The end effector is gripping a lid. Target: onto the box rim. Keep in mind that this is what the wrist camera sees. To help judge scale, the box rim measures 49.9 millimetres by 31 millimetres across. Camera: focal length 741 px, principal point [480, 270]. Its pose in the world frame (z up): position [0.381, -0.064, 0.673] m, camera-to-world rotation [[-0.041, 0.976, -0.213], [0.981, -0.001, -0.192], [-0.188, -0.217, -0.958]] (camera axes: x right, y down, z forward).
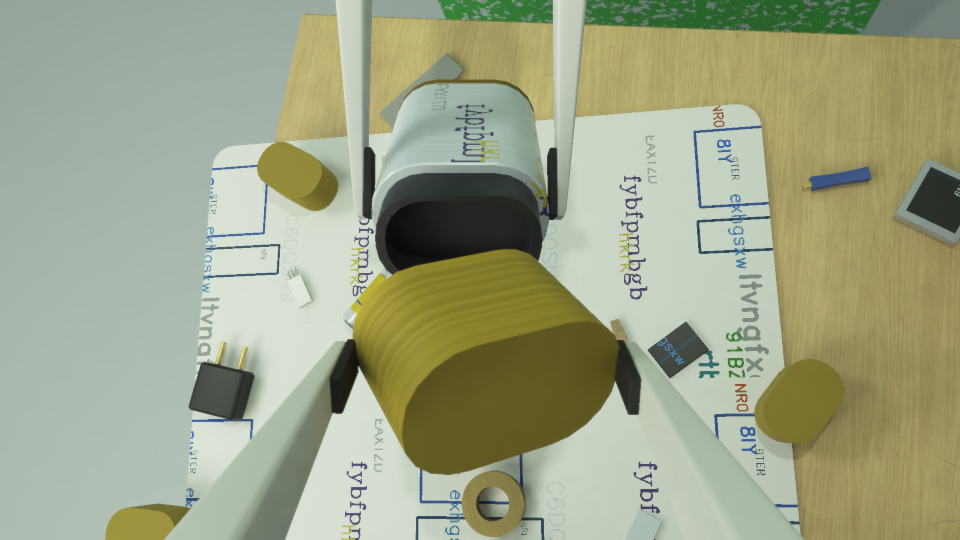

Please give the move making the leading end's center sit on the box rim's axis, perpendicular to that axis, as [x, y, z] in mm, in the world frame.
[-2.2, 0.3, 2.0]

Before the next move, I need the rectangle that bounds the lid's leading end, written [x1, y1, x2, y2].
[351, 248, 546, 383]

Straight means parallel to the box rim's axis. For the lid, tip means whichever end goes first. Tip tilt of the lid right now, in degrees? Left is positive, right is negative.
+26°

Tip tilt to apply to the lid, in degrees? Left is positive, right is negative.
-26°

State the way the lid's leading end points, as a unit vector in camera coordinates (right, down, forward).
[-0.44, -0.49, 0.76]

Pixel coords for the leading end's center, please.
[454, 317]

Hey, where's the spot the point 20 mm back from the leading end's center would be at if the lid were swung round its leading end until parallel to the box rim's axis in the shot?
[451, 365]

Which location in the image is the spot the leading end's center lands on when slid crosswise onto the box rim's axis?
[454, 307]

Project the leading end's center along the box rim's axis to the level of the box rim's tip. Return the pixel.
[458, 251]

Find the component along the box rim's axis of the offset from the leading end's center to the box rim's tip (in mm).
34.8

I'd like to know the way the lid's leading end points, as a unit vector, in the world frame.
[-0.62, -0.57, -0.54]

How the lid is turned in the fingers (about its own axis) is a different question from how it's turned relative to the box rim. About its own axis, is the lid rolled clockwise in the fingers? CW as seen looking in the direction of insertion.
yes

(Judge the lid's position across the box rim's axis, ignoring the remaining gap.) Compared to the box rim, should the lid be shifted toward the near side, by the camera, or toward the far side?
Toward the near side, 3.0 mm.

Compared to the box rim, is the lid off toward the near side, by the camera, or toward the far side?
Toward the far side, 3.0 mm.

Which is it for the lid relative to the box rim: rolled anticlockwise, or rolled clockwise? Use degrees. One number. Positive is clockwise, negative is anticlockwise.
3

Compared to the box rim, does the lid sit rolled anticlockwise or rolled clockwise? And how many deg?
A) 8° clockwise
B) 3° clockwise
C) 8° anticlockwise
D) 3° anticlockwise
B

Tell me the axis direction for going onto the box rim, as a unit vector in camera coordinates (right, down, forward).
[0.01, -0.52, 0.86]

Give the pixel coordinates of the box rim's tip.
[458, 242]

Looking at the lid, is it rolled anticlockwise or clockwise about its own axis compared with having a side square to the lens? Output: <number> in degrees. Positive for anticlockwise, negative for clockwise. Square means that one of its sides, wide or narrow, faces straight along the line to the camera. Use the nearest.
-32
